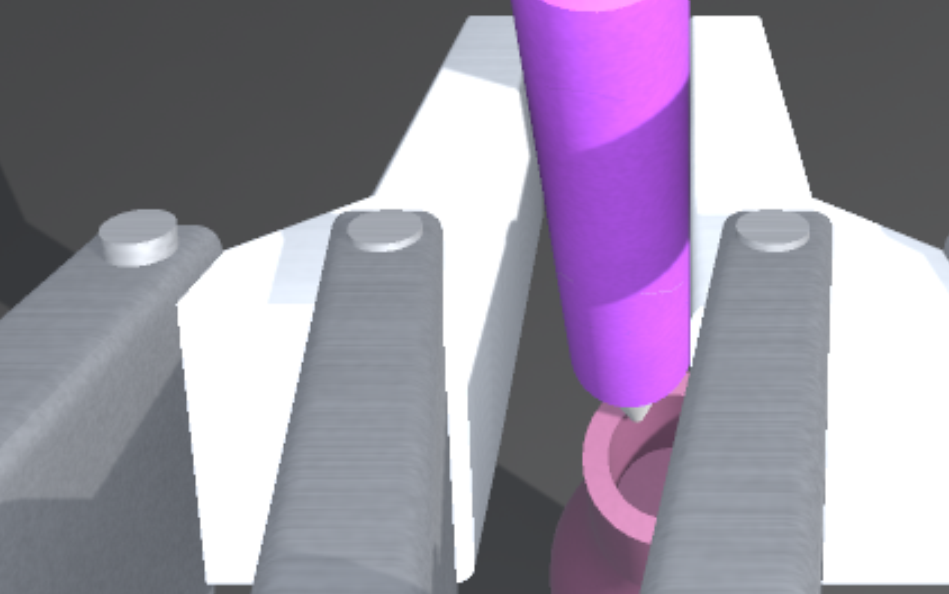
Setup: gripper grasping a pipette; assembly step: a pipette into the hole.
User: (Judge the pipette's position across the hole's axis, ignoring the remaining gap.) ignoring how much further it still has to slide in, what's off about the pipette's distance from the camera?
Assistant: it's too far
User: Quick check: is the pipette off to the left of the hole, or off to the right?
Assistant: It's off to the left.
